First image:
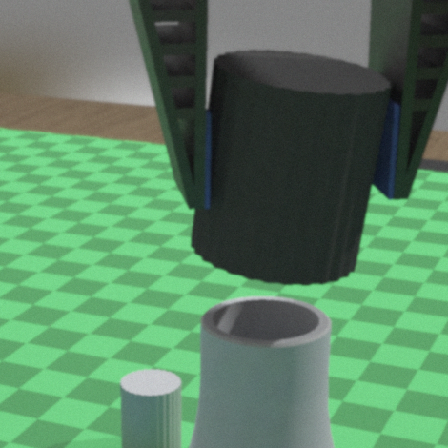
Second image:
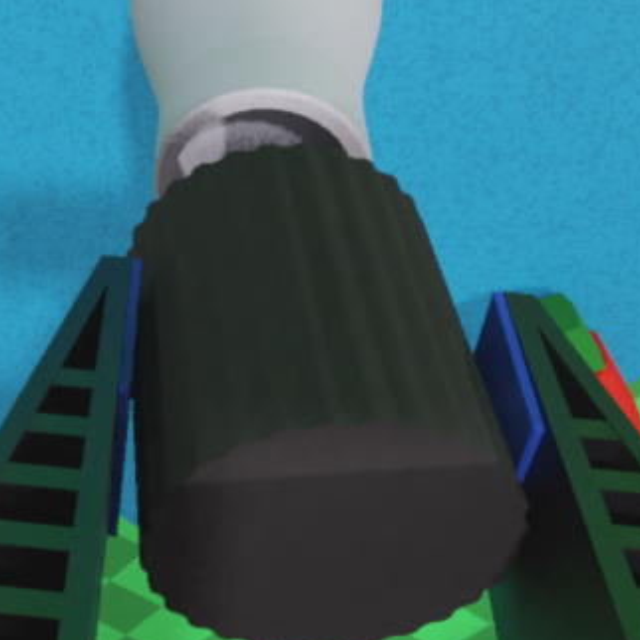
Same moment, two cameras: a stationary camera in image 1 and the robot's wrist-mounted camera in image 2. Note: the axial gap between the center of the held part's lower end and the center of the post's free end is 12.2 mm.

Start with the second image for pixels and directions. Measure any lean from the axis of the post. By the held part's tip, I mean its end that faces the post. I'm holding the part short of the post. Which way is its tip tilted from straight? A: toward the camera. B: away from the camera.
A
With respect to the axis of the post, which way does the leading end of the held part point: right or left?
Left
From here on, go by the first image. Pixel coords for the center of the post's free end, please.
(265, 318)
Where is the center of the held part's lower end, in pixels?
(272, 252)
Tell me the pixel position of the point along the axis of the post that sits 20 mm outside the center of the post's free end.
(269, 207)
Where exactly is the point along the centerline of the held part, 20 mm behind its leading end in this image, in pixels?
(291, 136)
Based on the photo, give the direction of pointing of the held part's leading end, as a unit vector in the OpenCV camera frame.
[-0.10, 0.89, 0.44]
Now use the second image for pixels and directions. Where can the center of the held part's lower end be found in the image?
(274, 262)
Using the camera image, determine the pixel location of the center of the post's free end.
(262, 185)
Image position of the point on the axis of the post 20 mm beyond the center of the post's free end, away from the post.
(268, 315)
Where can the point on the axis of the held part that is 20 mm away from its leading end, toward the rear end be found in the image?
(308, 432)
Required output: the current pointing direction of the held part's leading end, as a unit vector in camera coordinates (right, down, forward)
[-0.01, -0.61, 0.79]
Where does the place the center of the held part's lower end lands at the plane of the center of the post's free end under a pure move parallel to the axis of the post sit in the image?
(270, 188)
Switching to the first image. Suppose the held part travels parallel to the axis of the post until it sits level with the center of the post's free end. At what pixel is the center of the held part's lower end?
(270, 319)
